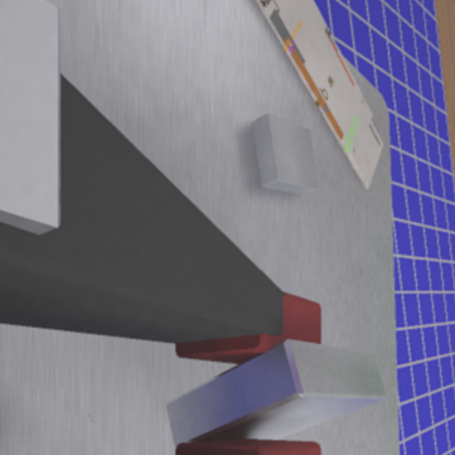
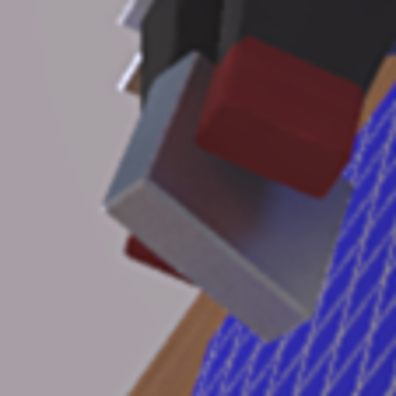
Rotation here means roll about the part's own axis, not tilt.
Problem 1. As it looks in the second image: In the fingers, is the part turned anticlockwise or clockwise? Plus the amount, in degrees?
Clockwise, 18°
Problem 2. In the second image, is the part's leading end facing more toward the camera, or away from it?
Toward
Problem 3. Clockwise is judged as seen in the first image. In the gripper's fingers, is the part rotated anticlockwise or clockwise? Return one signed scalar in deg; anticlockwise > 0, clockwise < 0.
+18
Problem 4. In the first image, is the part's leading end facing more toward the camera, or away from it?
Away
